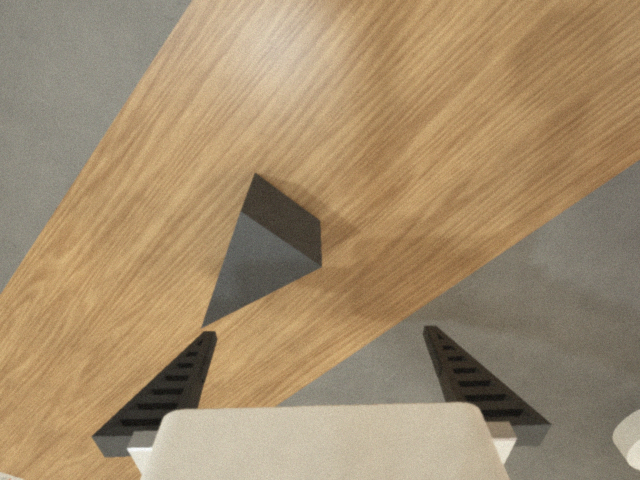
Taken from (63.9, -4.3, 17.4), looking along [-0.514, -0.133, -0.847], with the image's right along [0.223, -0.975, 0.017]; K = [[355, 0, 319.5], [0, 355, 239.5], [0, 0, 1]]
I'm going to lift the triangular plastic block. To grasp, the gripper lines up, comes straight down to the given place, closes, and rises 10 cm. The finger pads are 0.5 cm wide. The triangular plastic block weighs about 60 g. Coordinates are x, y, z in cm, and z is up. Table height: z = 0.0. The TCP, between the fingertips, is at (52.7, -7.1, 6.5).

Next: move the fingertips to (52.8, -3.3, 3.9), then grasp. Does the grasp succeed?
Yes
